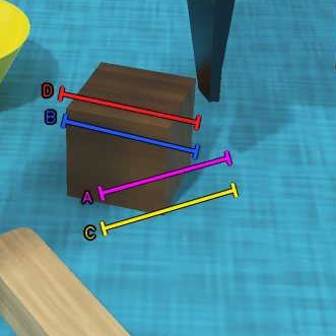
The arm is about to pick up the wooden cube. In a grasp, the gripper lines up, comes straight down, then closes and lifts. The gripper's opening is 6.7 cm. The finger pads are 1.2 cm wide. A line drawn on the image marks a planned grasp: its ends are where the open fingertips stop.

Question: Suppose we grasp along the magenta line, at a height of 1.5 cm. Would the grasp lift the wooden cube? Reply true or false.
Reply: false
